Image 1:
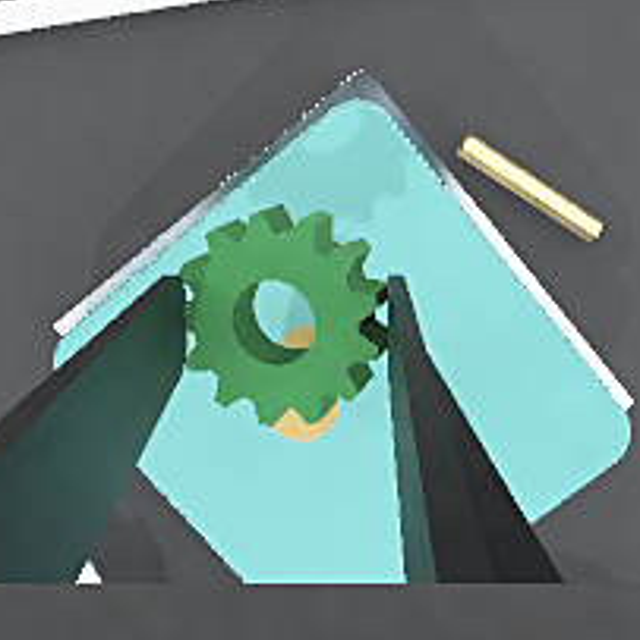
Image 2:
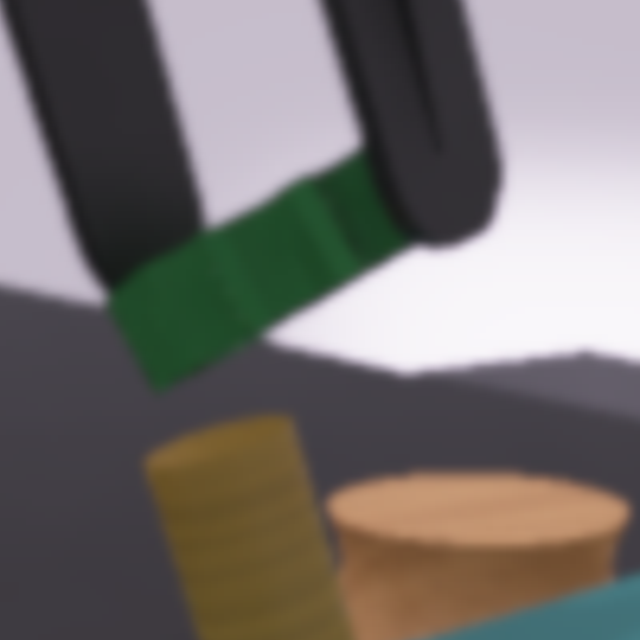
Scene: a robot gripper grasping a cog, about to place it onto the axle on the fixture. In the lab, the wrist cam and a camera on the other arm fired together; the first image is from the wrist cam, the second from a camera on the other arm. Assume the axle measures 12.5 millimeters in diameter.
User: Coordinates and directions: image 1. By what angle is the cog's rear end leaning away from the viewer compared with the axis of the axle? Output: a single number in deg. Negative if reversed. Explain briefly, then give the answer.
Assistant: Leading end at [293, 308]
10 mm back along its center line: [271, 324]
If it were straight, that would be at [289, 323]
The difference has a component of 4.6 px away from the viewer
At about 6.31 px/mm, that's 4.6 / 6.31 = 0.7 mm
Its rear end leans asin(0.7 / 10) = 4° that way, so its leading end points toward the viewer
Answer: 4

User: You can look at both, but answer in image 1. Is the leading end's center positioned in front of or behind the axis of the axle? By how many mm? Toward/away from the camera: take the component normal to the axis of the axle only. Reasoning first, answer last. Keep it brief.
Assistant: Image 1: leading end at [293, 308], axle at [301, 407]
Image 2: leading end at [323, 299], axle at [217, 441]
Let g be the gap along the axis, d the offset away from image 1's camera, and s the offset to the right in image 1
s ≈ -4.5 mm
In image 1 it looks -15.5 mm out along the axis: 0.32 g + 0.95 d + 0.04 s = -15.5
In image 2 it looks 9.1 mm out along the axis: 0.98 g - 0.11 d - 0.15 s = 9.1
Solving: g = 6.5 mm, d = -18.3 mm
Answer: 18.3 mm in front

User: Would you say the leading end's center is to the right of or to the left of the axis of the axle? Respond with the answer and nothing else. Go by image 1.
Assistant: Left

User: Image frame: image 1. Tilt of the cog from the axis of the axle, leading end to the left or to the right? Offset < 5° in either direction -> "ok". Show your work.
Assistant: Leading end at [293, 308]
10 mm back along its center line: [271, 324]
If it were straight, that would be at [289, 323]
The difference has a component of 17.6 px to the left
At about 6.57 px/mm, that's 17.6 / 6.57 = 2.7 mm
Its rear end leans asin(2.7 / 10) = 16° that way, so its leading end points to the right
Answer: Right

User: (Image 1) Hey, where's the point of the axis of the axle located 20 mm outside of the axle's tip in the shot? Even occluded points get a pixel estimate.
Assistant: [294, 448]

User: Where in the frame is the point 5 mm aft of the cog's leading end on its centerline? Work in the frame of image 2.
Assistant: [295, 250]

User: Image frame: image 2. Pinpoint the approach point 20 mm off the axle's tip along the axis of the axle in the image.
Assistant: [146, 206]

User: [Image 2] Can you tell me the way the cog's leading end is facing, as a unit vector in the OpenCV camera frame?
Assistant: [0.49, 0.87, 0.03]

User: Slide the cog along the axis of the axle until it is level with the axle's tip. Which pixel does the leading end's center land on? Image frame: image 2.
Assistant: [343, 370]

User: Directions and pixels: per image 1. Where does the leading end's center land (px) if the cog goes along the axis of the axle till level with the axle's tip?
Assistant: [295, 299]
